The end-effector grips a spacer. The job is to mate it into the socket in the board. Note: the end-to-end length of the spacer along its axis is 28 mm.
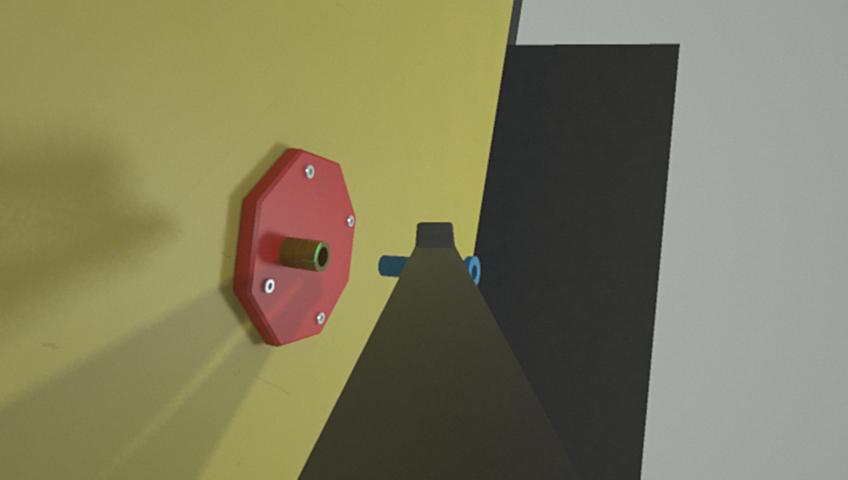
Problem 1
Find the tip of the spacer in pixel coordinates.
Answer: (383,265)
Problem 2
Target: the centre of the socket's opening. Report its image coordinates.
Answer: (322,256)
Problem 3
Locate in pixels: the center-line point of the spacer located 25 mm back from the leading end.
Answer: (463,271)
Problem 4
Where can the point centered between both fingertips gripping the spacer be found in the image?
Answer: (435,259)
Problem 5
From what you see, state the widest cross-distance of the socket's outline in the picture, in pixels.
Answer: 21 px
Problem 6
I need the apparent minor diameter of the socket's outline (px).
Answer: 10 px
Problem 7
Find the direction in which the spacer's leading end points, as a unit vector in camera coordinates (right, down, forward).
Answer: [-0.89, -0.04, 0.46]
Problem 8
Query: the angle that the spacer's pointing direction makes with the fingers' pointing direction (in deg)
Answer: 65°
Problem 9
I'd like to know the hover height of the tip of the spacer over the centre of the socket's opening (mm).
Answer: 22.3 mm
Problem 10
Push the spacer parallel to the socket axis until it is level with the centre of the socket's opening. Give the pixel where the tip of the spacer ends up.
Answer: (315,256)
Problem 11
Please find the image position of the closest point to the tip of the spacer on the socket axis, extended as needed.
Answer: (389,266)
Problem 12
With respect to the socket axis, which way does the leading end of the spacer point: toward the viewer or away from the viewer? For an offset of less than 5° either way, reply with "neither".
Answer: away
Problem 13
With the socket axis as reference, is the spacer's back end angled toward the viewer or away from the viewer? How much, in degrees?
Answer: toward, 10°
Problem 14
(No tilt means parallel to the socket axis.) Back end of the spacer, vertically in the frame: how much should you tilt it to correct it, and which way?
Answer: 3°, down
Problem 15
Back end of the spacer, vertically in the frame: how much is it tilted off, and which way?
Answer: 3°, up
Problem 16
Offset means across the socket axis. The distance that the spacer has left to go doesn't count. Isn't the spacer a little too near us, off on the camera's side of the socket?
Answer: Yes
